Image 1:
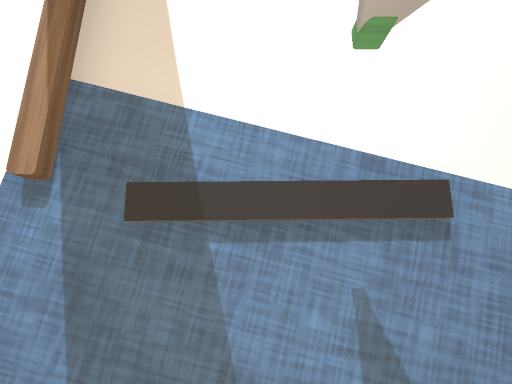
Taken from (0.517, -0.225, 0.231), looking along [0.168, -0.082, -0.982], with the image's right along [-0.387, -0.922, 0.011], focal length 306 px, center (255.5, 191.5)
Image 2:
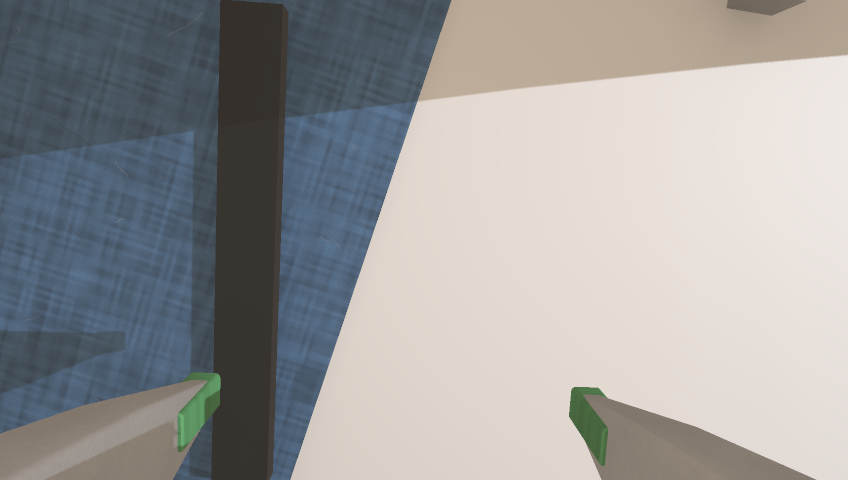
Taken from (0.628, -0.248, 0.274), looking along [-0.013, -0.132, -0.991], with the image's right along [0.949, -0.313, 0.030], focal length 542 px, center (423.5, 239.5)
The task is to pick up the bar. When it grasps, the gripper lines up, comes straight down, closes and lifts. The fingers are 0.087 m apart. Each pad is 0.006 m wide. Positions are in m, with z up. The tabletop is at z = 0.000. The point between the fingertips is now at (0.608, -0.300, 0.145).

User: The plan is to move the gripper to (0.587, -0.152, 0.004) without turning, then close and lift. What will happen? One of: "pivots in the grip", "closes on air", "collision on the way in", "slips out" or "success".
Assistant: success

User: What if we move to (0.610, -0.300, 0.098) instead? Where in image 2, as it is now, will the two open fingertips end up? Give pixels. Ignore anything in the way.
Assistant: (275, 330) and (535, 341)

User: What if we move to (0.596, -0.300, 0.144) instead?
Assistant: (175, 403) and (521, 415)
